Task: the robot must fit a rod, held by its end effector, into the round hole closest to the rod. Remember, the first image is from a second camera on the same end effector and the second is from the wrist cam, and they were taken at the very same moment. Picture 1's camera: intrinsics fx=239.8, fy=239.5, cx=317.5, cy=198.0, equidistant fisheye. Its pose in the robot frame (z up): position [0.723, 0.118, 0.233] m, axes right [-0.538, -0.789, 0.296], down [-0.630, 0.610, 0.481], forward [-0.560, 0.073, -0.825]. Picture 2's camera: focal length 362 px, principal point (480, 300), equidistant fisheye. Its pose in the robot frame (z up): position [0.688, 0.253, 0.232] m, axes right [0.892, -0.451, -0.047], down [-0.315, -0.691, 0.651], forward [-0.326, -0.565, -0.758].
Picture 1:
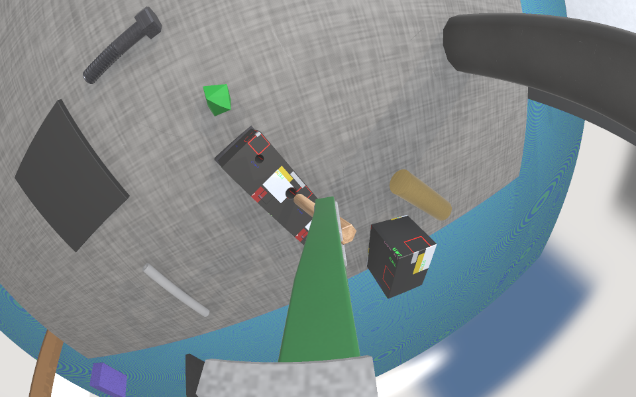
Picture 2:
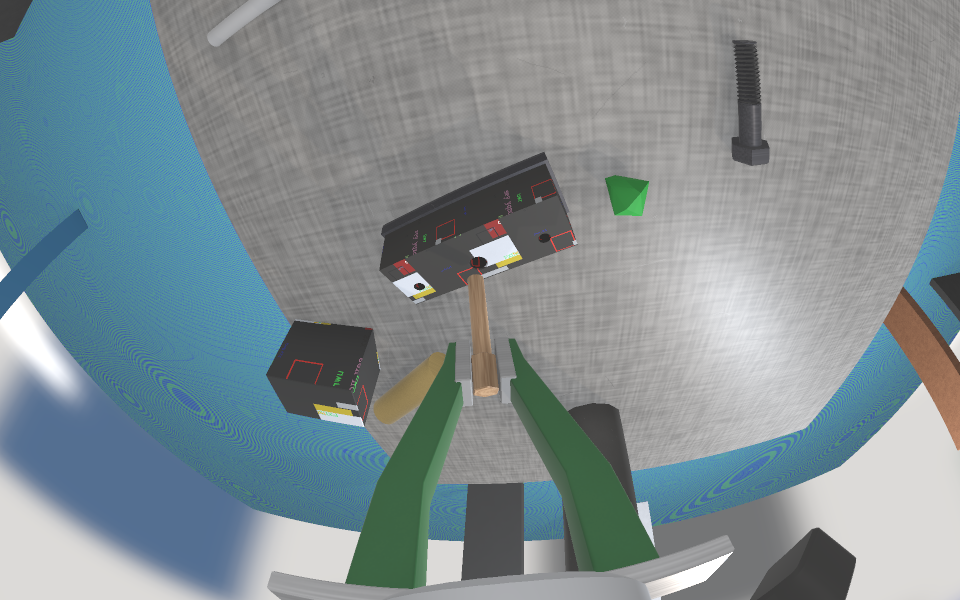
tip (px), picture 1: (298, 199)
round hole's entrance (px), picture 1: (291, 193)
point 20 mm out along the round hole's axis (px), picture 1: (301, 201)
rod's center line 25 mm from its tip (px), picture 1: (313, 209)
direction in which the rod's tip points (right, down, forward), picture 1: [-0.48, -0.30, 0.82]
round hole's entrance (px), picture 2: (478, 263)
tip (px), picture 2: (475, 279)
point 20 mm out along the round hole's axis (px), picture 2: (480, 289)
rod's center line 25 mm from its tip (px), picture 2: (478, 315)
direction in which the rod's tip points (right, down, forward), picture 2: [-0.08, -0.80, 0.59]
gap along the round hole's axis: 10.9 mm
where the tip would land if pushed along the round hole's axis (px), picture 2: (474, 265)
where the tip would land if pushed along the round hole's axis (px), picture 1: (293, 195)
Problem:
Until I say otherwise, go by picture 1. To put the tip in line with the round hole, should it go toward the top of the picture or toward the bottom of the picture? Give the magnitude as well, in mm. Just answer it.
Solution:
1.8 mm up
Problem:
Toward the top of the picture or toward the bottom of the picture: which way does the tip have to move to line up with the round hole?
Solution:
up
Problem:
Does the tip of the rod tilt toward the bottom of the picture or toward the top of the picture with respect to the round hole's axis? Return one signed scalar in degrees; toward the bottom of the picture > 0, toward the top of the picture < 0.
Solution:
1
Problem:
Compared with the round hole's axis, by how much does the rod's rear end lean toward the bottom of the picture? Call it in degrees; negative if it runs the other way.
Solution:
-1
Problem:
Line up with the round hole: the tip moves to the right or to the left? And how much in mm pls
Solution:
2.1 mm left
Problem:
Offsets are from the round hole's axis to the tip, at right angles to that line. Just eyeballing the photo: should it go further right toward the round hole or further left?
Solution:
It should go further left.
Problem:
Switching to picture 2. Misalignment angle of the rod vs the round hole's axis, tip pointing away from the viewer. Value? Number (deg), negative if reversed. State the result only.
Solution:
-1
